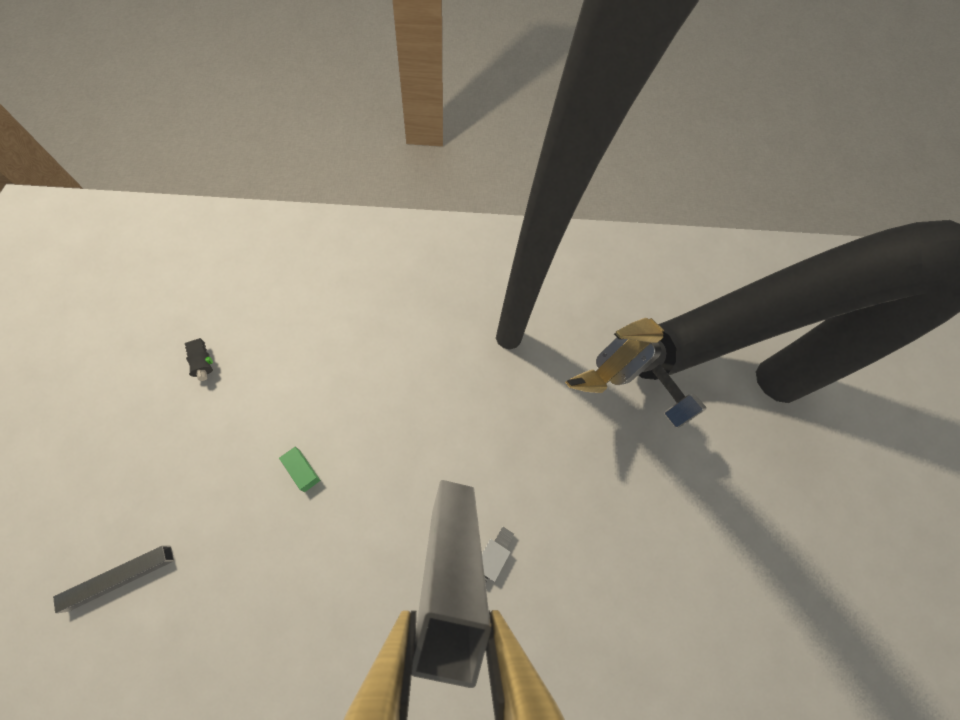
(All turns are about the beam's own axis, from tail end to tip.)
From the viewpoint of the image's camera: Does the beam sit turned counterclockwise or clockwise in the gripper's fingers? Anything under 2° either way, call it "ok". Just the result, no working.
clockwise

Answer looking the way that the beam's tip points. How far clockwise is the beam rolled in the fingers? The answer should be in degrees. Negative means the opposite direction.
12

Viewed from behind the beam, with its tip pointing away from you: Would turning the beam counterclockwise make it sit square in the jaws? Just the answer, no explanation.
yes

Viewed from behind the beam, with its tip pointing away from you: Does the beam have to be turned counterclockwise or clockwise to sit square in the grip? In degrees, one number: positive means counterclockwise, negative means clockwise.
12
